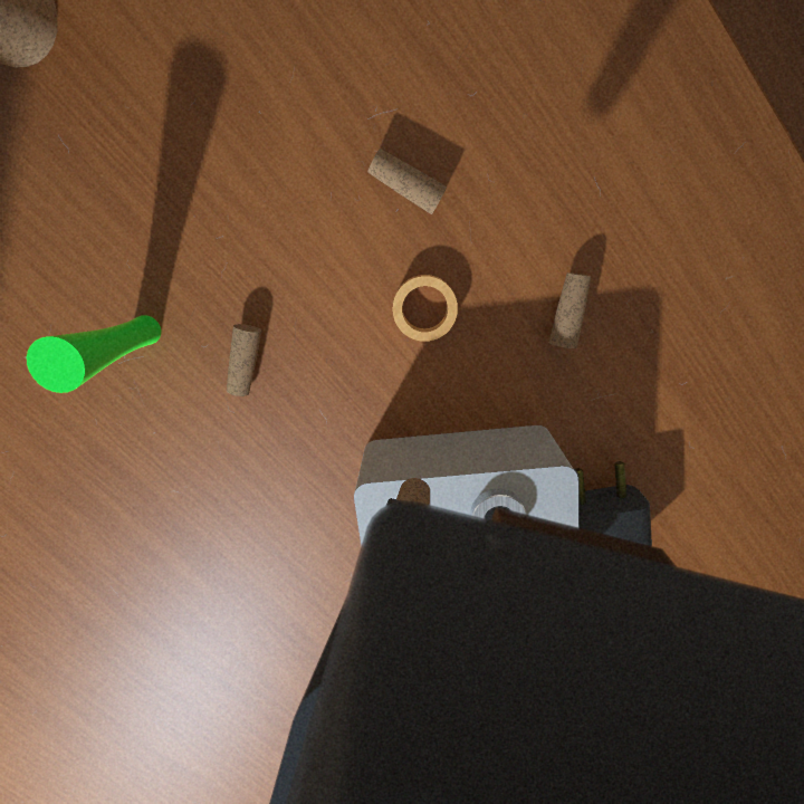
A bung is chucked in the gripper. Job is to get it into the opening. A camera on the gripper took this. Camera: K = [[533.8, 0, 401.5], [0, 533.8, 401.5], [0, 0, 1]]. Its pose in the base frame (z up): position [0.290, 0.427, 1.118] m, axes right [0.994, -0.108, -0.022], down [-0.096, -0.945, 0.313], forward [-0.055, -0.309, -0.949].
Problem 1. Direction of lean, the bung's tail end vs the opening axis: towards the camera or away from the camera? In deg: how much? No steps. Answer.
0°
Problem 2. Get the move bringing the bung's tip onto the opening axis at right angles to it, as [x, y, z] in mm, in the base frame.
[30.5, -32.2, 0.0]
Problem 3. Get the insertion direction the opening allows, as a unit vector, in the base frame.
[0.00, 0.00, -1.00]
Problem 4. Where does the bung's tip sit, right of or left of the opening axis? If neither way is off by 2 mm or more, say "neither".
Left
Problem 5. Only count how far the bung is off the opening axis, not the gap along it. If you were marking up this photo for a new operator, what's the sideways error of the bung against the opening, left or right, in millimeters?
Left, 28 mm
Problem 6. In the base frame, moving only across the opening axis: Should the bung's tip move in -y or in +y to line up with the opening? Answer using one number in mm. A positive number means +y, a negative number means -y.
-32
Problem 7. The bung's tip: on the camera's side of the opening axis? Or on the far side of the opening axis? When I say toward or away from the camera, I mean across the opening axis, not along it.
Camera's side
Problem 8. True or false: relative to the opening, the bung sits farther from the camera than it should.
False
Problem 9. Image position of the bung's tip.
(415, 491)
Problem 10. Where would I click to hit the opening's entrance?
(499, 519)
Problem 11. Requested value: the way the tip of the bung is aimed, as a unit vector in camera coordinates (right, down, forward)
[0.12, -0.33, 0.94]
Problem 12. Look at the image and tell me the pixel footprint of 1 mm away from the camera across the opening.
2.2
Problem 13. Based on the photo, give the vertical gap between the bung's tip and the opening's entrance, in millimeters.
32 mm
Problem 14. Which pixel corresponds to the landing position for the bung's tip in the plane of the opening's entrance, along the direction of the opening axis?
(415, 452)
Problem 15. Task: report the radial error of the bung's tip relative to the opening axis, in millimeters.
44 mm
